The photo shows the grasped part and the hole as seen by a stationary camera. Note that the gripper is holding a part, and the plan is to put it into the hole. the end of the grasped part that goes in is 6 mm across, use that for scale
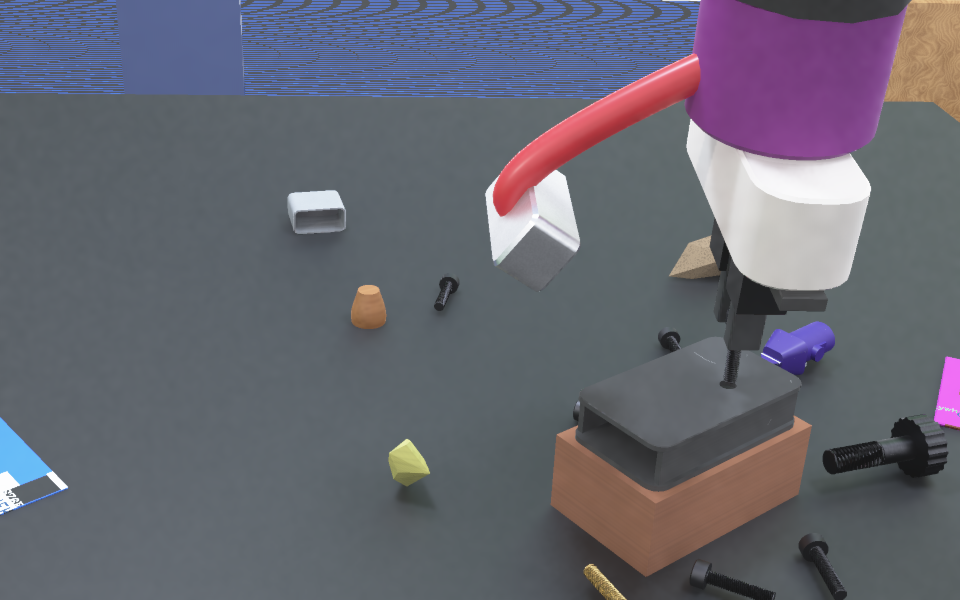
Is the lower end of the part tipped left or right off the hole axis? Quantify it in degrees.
0.0 degrees
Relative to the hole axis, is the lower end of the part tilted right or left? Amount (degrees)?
0.0 degrees
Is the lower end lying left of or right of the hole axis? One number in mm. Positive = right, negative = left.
1
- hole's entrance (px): (727, 384)
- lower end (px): (729, 380)
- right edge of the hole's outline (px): (736, 386)
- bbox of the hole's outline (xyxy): [719, 380, 736, 389]
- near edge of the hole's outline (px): (727, 388)
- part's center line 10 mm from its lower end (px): (733, 360)
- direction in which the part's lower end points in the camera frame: [-0.04, 0.89, 0.46]
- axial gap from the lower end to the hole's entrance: 2 mm
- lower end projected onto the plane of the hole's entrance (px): (729, 384)
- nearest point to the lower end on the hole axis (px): (728, 380)
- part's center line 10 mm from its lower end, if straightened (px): (733, 360)
